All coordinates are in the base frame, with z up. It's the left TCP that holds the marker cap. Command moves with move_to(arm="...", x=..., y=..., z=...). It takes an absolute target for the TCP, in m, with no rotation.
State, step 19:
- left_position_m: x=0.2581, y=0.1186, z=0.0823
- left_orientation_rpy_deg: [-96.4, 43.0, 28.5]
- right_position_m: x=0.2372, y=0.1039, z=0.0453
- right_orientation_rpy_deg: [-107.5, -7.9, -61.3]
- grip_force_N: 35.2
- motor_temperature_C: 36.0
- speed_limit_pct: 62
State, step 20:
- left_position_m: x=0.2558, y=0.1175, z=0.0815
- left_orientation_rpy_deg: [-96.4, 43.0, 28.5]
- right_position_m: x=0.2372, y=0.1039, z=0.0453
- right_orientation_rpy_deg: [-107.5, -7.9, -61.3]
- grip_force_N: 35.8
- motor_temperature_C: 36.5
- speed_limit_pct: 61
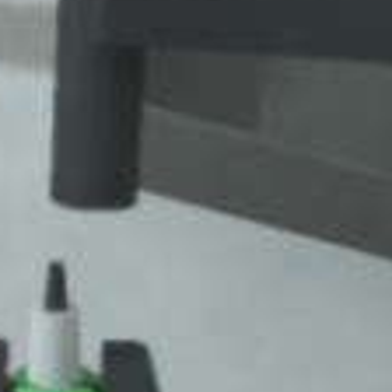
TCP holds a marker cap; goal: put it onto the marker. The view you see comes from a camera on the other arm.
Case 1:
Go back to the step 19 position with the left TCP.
move_to(arm="left", x=0.2581, y=0.1186, z=0.0823)

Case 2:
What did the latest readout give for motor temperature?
36.5 C
